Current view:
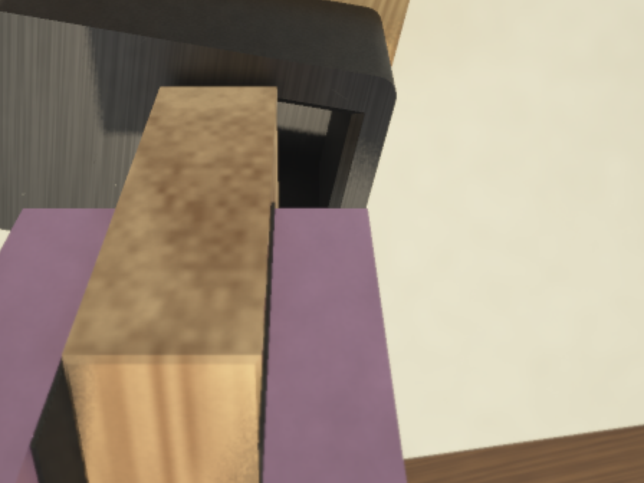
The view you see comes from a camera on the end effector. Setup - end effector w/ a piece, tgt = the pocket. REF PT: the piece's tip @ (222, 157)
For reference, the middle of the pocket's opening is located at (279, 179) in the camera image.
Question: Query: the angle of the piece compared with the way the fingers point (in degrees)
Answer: 0.0 degrees

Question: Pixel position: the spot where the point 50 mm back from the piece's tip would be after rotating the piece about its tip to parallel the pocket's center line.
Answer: (172, 397)

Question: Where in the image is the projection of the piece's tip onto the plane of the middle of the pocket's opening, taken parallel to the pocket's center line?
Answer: (223, 150)

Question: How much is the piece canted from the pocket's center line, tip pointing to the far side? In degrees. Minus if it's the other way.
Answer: +0.8

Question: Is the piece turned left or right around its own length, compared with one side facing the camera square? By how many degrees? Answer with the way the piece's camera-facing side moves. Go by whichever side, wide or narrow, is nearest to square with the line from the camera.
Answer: Left, 10.5 degrees

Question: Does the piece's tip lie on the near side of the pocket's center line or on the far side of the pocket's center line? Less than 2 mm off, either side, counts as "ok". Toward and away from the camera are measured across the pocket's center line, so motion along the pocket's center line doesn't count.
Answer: Near side

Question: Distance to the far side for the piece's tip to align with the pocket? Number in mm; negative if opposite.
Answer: +5.1

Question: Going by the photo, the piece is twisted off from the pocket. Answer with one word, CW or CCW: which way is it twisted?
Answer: CCW

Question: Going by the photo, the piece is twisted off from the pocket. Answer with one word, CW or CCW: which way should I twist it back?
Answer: CW

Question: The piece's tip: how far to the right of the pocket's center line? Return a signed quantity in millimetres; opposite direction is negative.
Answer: -11.5

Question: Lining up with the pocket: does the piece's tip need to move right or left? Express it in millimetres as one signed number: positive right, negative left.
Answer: +11.5

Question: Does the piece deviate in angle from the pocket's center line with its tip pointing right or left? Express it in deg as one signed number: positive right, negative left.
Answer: -1.3

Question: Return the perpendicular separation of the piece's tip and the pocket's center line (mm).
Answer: 12.5 mm
